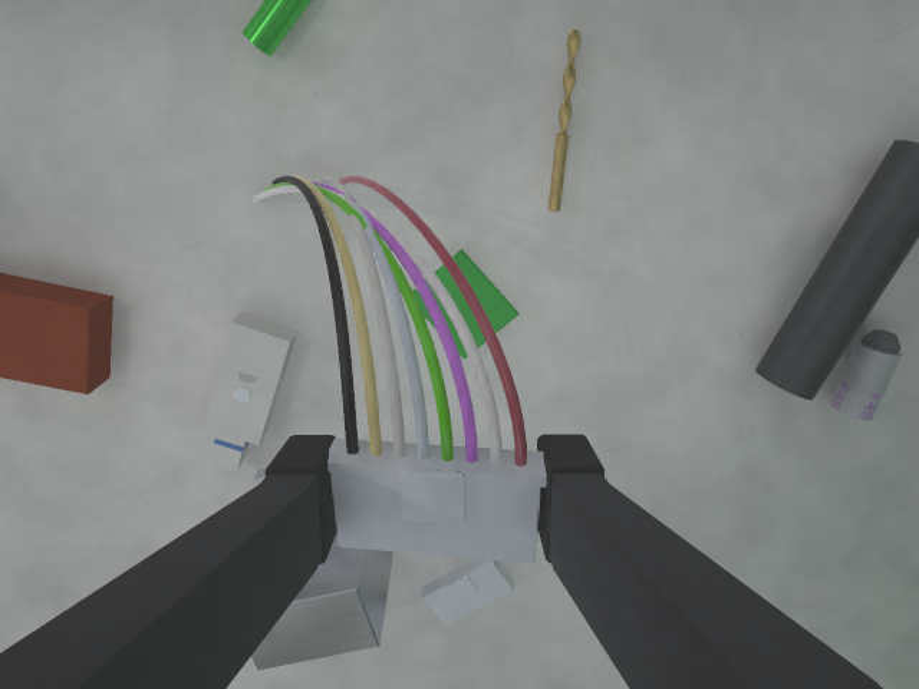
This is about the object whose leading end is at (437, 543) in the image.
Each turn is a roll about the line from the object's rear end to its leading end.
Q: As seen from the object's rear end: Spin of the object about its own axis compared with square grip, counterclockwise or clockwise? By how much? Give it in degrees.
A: 7° clockwise
